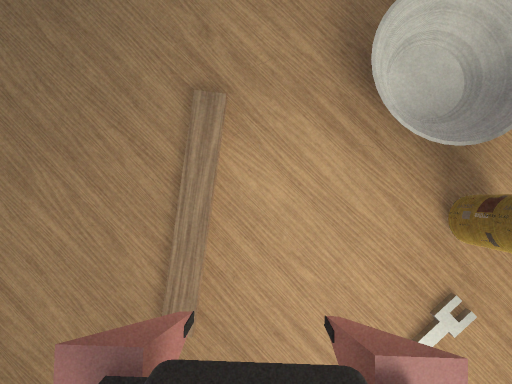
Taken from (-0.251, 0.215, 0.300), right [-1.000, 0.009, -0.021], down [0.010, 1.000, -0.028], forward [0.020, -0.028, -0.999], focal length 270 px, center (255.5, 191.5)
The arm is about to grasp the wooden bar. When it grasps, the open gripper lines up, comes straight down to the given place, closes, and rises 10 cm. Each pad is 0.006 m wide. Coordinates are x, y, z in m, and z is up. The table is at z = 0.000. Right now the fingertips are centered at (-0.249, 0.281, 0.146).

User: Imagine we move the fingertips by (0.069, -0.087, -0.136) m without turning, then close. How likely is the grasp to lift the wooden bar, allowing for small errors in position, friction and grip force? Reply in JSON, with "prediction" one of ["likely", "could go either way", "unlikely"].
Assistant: {"prediction": "could go either way"}
